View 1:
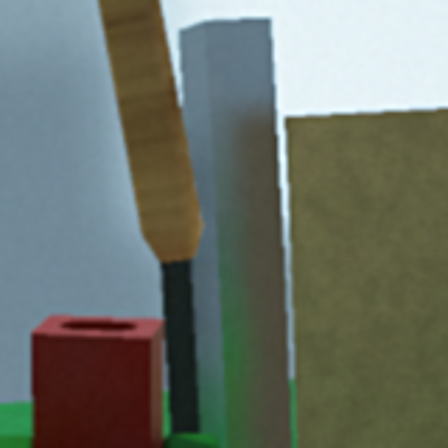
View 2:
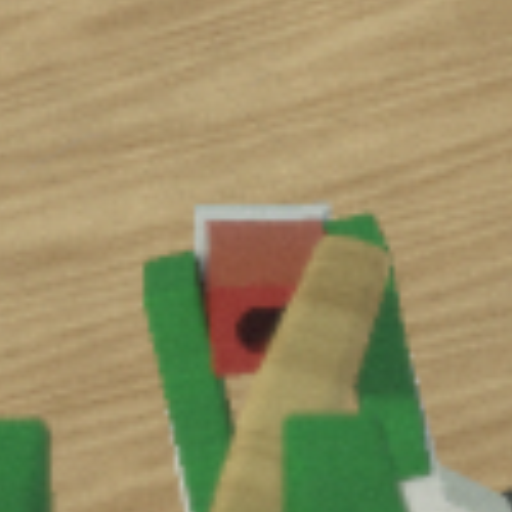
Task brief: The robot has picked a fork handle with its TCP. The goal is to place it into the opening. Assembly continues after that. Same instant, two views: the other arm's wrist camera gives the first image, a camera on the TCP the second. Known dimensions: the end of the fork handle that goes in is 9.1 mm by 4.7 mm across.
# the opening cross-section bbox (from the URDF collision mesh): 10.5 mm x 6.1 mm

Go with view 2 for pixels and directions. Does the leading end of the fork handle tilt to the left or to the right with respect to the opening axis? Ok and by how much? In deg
Right, 10 deg
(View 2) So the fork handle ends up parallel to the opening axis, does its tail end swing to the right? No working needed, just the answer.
Yes
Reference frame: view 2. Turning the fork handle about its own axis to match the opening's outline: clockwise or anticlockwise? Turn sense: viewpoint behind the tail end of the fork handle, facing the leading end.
Anticlockwise
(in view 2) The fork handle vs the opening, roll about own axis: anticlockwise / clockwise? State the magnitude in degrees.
Clockwise, 15 deg
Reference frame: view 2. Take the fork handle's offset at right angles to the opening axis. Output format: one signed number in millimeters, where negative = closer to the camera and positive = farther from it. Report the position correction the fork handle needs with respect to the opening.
8.8
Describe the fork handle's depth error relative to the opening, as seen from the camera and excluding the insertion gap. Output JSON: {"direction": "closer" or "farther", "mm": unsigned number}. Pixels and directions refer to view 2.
{"direction": "closer", "mm": 8.8}
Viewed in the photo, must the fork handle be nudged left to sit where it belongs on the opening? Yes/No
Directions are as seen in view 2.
Yes
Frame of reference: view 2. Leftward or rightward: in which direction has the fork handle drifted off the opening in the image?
Rightward
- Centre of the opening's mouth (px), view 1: (98, 325)
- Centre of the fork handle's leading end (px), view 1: (177, 258)
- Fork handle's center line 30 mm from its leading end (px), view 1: (137, 47)
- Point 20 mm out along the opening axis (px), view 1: (97, 175)
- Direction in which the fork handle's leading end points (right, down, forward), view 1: [0.18, 0.98, 0.12]
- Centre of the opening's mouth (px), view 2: (277, 329)
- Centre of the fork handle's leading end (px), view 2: (355, 251)
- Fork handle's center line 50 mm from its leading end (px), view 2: (308, 373)
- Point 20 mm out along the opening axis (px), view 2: (287, 377)
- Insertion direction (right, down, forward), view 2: [0.00, -0.17, 0.99]
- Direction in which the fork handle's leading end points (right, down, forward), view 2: [0.18, -0.17, 0.97]
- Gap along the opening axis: 7.4 mm
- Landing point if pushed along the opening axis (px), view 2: (350, 237)
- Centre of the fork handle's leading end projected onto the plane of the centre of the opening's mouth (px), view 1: (176, 310)
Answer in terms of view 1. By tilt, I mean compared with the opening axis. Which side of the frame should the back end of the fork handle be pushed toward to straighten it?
Right
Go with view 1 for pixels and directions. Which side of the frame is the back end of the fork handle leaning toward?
Left
